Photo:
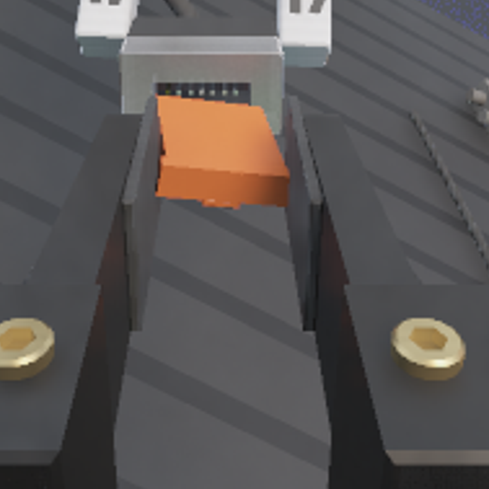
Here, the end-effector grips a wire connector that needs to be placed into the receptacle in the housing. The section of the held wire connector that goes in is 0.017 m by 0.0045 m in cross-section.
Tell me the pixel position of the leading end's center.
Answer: [206, 112]
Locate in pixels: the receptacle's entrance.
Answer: [201, 95]
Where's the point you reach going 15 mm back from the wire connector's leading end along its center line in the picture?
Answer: [220, 164]
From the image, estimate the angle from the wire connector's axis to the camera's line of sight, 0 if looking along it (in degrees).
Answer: 30.6
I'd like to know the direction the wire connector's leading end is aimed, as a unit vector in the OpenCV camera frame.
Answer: [-0.15, -0.48, 0.86]
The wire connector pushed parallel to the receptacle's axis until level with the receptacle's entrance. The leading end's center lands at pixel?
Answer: [207, 85]
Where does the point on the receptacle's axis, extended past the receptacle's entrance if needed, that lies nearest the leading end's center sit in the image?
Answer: [199, 123]
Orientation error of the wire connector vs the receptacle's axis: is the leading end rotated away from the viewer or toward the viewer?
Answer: Toward
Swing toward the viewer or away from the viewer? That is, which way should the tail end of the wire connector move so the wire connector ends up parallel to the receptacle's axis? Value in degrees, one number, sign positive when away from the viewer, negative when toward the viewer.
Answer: -5.9
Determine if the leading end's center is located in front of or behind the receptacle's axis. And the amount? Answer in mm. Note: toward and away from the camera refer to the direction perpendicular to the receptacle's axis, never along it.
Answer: 1.9 mm in front
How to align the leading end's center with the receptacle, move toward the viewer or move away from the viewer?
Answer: Away
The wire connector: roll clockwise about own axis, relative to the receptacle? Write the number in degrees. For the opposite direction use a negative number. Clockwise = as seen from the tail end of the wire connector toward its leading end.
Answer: 11.7
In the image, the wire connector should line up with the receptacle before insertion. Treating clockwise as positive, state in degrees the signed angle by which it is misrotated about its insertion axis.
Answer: +11.7°
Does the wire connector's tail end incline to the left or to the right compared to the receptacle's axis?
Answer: Right
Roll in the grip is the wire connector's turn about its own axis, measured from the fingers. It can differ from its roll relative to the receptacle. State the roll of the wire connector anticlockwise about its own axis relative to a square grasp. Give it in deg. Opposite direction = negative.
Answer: -12.2
